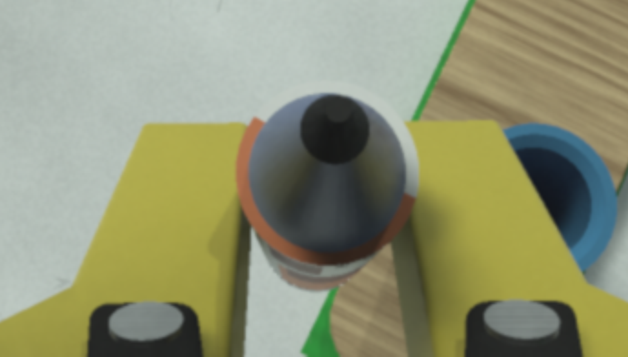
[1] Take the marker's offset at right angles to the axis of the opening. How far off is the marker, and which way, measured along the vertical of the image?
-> 4.3 mm toward the bottom
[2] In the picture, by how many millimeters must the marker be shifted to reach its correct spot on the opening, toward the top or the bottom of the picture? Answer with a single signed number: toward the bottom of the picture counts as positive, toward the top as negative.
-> -4.3 mm
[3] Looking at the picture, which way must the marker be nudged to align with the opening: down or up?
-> Up
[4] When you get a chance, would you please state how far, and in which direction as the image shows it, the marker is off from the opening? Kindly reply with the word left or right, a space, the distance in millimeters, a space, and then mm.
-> left 27.3 mm
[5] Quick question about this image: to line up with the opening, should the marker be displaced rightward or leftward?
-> It should be displaced rightward.
